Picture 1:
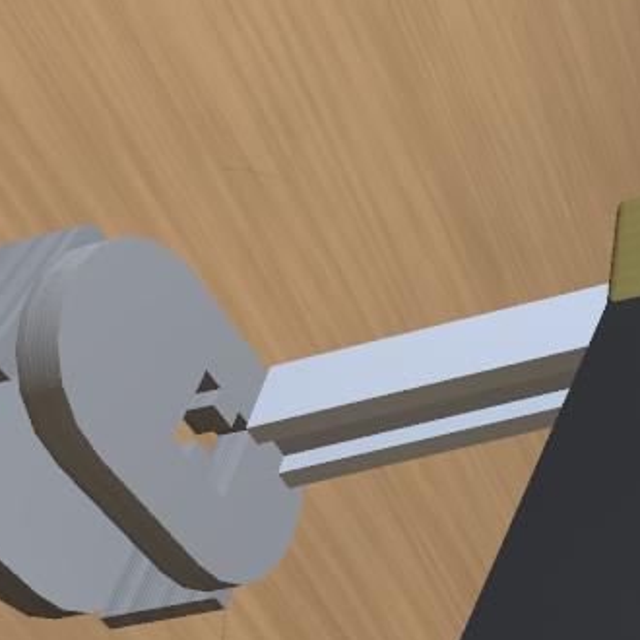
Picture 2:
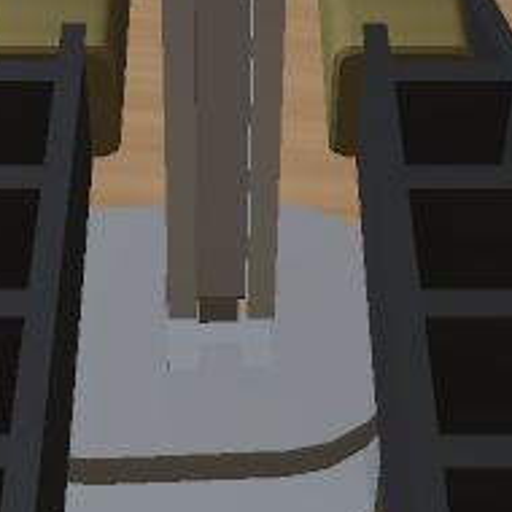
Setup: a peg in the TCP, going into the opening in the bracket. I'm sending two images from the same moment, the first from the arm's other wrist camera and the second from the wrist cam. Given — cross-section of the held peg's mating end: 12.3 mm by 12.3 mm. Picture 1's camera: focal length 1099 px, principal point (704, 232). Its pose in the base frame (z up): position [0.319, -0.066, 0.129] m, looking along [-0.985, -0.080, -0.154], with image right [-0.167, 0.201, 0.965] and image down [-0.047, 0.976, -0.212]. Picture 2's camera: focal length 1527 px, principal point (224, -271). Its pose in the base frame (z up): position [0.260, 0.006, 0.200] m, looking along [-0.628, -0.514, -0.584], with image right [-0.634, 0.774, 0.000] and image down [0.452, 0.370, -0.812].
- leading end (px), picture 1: (279, 427)
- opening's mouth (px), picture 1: (214, 433)
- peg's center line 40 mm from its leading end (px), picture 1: (549, 362)
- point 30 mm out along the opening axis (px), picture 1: (408, 394)
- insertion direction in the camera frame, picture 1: [-0.97, 0.21, 0.15]
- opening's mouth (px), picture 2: (219, 318)
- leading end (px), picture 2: (221, 275)
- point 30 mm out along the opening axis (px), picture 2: (218, 161)
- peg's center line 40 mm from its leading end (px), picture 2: (223, 26)
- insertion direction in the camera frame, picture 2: [0.00, 0.81, 0.58]
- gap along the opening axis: 10.5 mm
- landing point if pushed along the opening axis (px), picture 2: (221, 326)
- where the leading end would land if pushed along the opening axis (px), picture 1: (213, 440)

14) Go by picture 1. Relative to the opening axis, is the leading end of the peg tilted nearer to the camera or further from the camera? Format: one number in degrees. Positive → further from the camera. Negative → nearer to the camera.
-3

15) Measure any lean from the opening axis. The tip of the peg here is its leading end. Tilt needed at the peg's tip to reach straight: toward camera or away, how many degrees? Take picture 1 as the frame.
Away, 3°

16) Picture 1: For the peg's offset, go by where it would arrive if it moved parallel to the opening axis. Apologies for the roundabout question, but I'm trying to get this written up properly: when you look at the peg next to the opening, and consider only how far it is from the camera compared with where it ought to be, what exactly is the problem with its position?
It's too close to the camera

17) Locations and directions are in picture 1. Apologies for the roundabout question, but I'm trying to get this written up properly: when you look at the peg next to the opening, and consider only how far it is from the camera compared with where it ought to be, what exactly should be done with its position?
Move it farther from the camera

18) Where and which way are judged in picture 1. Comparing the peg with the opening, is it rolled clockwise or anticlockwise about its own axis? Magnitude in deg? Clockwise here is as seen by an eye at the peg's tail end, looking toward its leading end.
clockwise, 2 deg

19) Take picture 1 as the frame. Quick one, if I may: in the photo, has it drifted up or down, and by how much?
Down, 0.9 mm

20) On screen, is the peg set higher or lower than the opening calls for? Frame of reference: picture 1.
lower

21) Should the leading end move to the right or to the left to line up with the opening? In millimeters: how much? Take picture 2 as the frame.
left, 0.3 mm

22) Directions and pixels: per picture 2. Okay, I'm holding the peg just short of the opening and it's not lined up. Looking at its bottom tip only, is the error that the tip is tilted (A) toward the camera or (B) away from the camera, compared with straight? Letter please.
A
